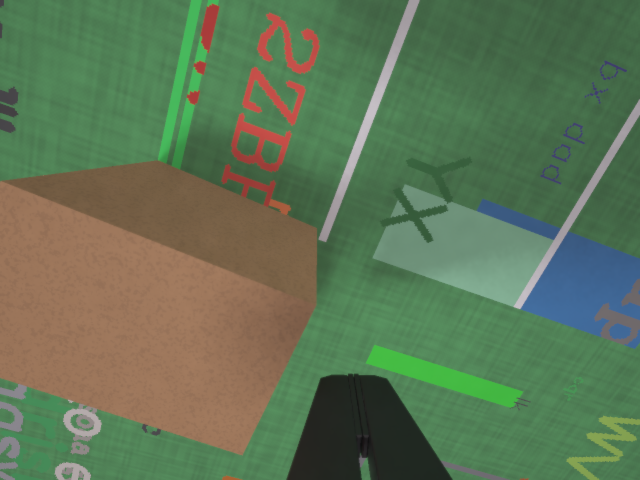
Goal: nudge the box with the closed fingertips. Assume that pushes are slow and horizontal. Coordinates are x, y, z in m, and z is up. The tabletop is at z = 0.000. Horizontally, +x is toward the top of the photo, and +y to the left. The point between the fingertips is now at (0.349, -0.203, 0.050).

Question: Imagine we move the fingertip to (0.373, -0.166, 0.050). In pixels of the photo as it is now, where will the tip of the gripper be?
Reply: (197, 302)

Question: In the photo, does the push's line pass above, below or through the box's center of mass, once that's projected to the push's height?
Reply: Above it

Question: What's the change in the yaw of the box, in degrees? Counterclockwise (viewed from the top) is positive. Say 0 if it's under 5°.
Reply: 12

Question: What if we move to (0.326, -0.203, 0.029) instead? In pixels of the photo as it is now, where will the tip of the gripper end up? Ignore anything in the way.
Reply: (344, 392)
